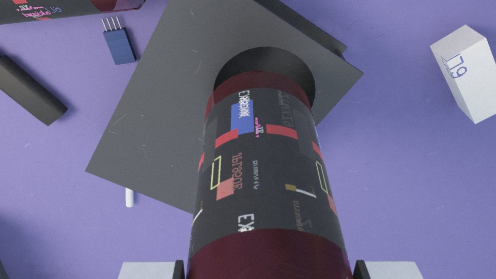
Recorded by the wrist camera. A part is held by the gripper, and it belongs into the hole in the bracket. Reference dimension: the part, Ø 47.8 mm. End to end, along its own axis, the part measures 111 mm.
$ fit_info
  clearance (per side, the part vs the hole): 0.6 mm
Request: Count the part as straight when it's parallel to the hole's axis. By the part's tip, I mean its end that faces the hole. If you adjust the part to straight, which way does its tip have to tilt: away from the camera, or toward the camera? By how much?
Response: Away from the camera, 5 degrees
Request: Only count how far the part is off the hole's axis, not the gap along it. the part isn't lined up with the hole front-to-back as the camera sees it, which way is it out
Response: back, away from the camera
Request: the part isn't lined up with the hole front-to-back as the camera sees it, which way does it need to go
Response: forward, toward the camera
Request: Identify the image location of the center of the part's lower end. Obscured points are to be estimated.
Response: (257, 113)
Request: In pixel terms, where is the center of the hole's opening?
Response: (264, 95)
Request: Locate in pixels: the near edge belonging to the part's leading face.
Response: (253, 72)
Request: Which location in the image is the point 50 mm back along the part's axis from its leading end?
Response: (263, 198)
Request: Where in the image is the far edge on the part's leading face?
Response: (261, 148)
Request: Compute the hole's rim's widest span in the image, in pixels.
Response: 102 px
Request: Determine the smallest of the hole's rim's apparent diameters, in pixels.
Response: 89 px
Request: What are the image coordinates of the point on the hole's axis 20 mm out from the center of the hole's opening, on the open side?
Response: (266, 118)
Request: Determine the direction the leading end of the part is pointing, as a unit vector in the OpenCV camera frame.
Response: [-0.02, -0.66, 0.75]
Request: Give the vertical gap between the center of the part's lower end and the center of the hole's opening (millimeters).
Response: 10.6 mm
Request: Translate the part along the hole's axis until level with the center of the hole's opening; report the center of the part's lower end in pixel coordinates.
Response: (256, 102)
